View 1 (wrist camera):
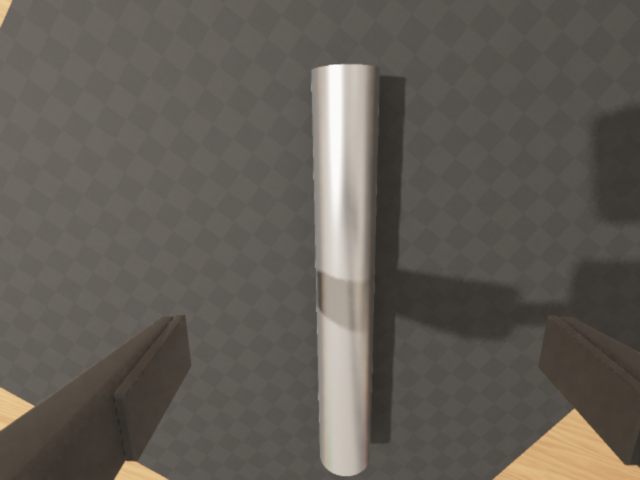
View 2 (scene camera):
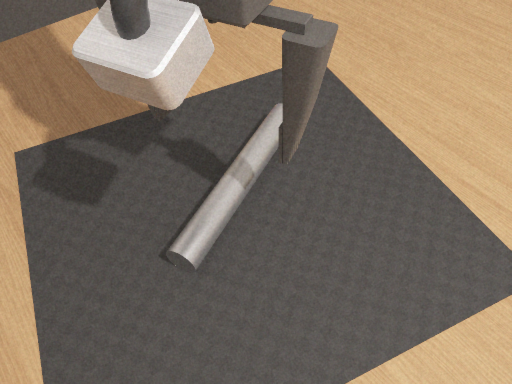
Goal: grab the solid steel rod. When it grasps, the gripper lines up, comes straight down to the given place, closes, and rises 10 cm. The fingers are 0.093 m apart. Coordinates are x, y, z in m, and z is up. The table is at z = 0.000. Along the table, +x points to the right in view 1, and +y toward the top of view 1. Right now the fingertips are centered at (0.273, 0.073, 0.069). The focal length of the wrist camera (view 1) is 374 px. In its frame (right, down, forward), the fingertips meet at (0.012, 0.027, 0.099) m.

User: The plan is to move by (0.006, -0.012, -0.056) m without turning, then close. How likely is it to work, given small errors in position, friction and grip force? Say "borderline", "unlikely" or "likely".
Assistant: borderline

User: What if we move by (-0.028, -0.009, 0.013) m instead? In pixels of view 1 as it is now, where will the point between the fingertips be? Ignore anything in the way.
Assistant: (249, 400)

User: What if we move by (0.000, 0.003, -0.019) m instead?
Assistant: (358, 297)

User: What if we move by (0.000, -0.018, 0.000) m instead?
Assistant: (361, 398)

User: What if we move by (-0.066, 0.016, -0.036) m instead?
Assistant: (165, 242)

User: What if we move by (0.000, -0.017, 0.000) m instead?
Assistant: (362, 394)

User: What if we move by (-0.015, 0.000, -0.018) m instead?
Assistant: (310, 308)
